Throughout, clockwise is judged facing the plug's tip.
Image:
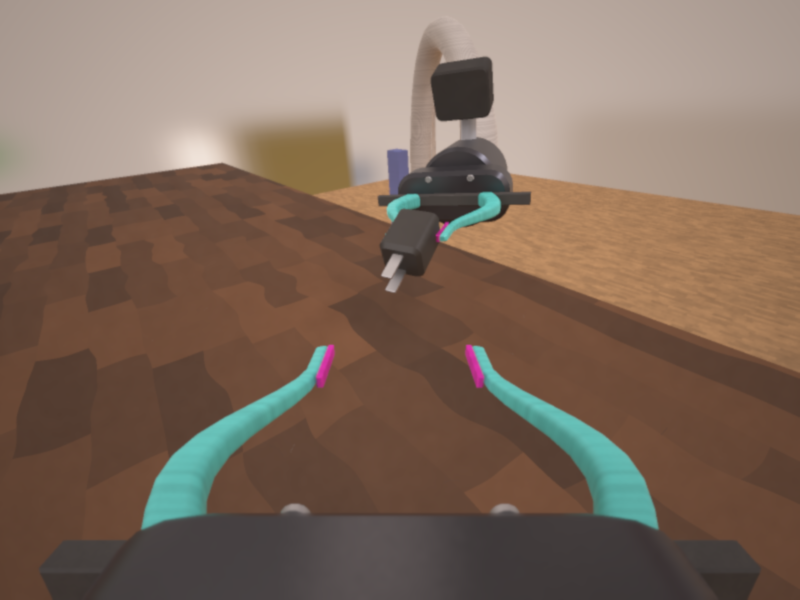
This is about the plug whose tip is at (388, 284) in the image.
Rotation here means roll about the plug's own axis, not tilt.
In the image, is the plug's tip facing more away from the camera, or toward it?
Toward

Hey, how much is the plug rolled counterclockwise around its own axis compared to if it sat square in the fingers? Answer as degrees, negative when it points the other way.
-5

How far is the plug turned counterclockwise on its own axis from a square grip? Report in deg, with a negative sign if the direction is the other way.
-5
